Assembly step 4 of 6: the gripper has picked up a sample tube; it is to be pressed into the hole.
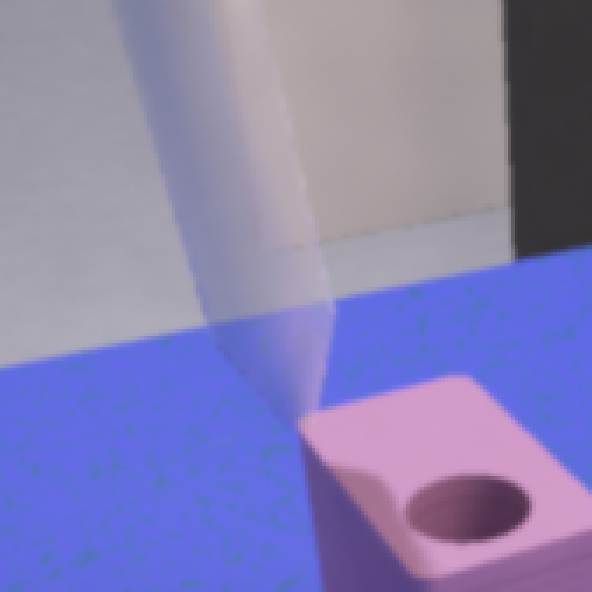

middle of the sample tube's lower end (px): (300, 422)
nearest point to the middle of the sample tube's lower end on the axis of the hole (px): (465, 470)
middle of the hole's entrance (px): (468, 507)
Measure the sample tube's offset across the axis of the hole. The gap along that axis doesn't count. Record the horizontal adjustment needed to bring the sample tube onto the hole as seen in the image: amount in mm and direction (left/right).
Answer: 30.8 mm right
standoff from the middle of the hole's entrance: 0.0083 m
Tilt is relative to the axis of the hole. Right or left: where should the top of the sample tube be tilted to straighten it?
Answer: right
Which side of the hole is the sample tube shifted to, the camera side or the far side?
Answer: The far side, 24.8 mm.
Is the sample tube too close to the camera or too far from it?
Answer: Too far
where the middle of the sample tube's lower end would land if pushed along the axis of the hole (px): (305, 458)
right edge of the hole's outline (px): (531, 501)
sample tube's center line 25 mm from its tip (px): (268, 307)
